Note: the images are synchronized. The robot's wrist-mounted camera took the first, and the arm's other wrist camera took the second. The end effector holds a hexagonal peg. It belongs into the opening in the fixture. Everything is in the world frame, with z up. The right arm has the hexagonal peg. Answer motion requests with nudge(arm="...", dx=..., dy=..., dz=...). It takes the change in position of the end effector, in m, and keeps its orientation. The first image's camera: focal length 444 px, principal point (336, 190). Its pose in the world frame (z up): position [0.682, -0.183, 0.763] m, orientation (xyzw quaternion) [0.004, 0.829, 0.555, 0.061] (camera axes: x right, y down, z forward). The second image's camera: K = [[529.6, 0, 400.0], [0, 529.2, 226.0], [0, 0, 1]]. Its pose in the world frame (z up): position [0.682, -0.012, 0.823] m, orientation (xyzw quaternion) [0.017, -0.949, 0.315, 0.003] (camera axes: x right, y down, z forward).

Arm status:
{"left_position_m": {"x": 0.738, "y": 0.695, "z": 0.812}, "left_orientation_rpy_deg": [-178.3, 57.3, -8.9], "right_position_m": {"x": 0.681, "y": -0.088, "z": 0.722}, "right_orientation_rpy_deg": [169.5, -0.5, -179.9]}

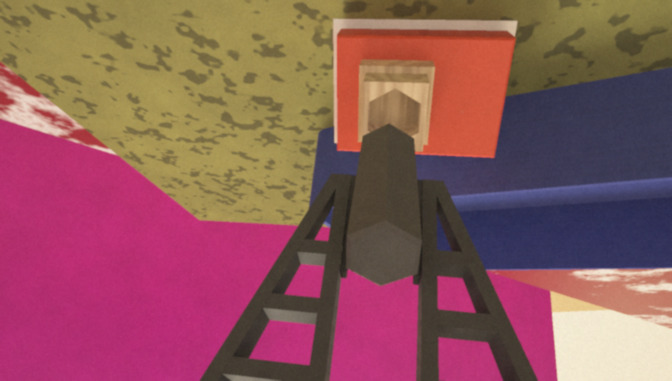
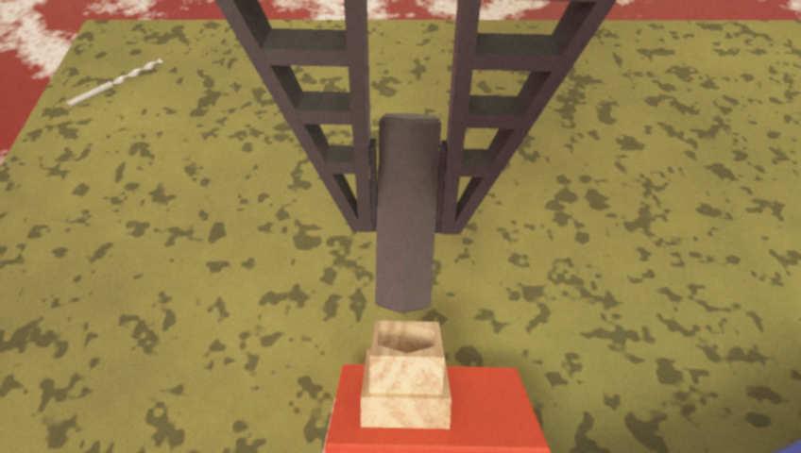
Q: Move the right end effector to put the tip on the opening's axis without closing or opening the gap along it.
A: nudge(arm="right", dx=-0.001, dy=-0.004, dz=-0.003)
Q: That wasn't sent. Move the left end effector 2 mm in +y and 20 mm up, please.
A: nudge(arm="left", dx=0.000, dy=0.002, dz=0.020)
